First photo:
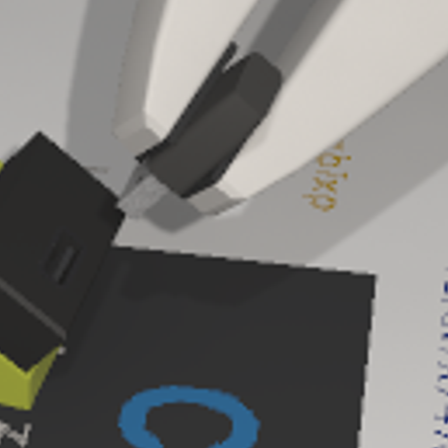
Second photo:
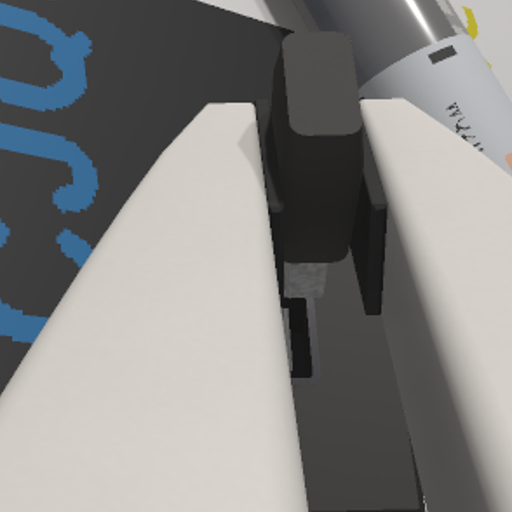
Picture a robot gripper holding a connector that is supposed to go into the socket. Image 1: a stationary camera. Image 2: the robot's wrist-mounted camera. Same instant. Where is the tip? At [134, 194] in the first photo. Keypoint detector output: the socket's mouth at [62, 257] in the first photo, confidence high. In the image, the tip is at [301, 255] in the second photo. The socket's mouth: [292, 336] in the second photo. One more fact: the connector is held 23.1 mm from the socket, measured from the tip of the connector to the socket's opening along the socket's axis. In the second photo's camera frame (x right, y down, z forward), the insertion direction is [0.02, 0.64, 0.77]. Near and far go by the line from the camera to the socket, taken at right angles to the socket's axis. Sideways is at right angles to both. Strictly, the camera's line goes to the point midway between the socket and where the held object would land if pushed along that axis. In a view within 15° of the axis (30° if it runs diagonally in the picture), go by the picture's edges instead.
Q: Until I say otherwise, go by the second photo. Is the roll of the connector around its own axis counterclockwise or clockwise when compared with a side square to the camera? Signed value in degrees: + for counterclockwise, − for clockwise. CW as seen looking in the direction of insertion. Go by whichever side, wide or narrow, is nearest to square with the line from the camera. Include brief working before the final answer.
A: Across its tip, its midline runs from [283, 256] to [318, 255]
Square to the camera, that would run from [283, 253] to [318, 258]
So it's rolled about 10° counterclockwise
Answer: 10
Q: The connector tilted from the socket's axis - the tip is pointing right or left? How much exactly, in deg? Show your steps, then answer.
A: Tip at [301, 255]
30 mm back along its center line: [317, 117]
If it were straight, that would be at [317, 117]
The difference has a component of 0.0 px right
At about 9.39 px/mm, that's 0.0 / 9.39 = 0.0 mm
Its tail end leans asin(0.0 / 30) = 0° that way
Answer: 0°
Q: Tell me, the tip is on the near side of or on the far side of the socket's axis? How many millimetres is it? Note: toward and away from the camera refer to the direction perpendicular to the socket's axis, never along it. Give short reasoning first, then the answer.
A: The second photo: tip at [301, 255], socket at [292, 336]
The first photo: tip at [134, 194], socket at [62, 257]
Let g be the gap along the axis, d the offset away from the second photo's camera, and s the offset to the right in the second photo
s ≈ 0.0 mm
In the second photo it looks 10.1 mm out along the axis: 0.43 g + 0.9 d = 10.1
In the first photo it looks 17.4 mm out along the axis: 0.76 g - 0.65 d - 0.04 s = 17.4
Solving: g = 23.1 mm, d = 0.2 mm
Answer: Far side, 0.2 mm
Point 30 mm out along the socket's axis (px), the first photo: [157, 173]
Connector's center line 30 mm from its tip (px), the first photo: [236, 103]
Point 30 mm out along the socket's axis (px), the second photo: [304, 229]
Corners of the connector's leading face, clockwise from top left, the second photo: [280, 215], [314, 214], [323, 298], [287, 299]
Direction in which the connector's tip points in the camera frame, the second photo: [0.02, 0.64, 0.77]
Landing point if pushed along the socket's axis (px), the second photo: [292, 335]
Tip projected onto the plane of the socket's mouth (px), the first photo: [62, 258]
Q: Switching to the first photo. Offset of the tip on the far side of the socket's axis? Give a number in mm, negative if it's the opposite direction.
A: -0.2
